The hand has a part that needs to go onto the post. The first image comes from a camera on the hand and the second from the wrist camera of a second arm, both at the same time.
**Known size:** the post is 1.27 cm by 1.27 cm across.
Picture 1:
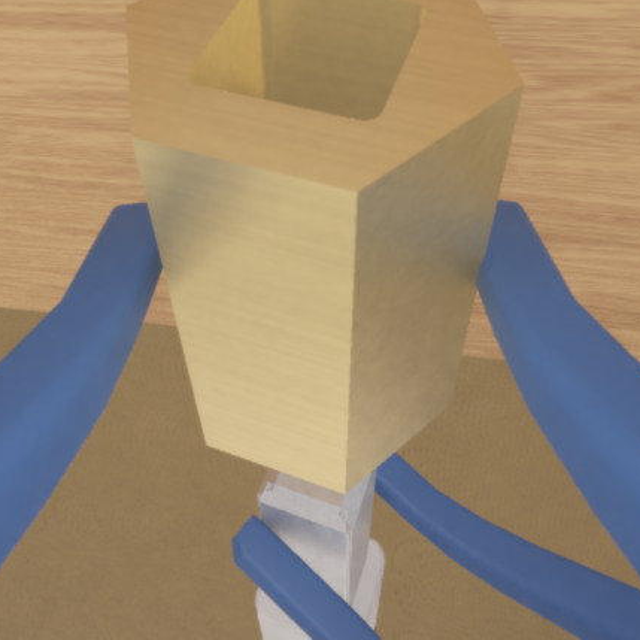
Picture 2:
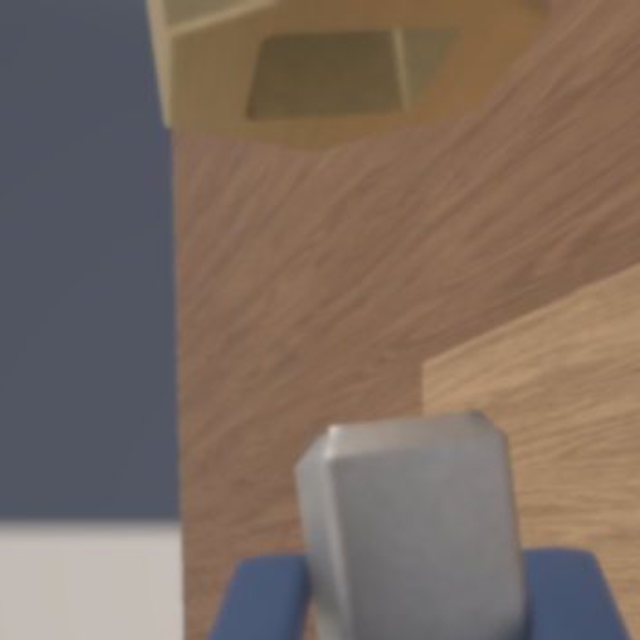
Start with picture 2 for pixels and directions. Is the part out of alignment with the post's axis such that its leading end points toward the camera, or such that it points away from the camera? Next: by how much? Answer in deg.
0°
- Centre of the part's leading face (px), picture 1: [316, 364]
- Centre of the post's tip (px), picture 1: [319, 464]
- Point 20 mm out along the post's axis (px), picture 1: [317, 384]
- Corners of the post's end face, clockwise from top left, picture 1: [294, 415], [370, 440], [345, 517], [265, 488]
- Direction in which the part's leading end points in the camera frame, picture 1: [0.05, 0.68, 0.73]
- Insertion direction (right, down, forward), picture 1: [0.05, 0.68, 0.73]
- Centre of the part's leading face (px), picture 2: [345, 77]
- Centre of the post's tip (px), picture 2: [390, 424]
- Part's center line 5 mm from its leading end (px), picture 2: [336, 3]
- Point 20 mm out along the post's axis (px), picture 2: [352, 135]
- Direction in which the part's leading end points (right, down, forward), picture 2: [0.13, 0.99, 0.06]
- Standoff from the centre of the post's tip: 24 mm
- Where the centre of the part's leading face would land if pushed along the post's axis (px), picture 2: [391, 424]
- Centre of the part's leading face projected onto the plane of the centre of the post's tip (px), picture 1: [318, 463]
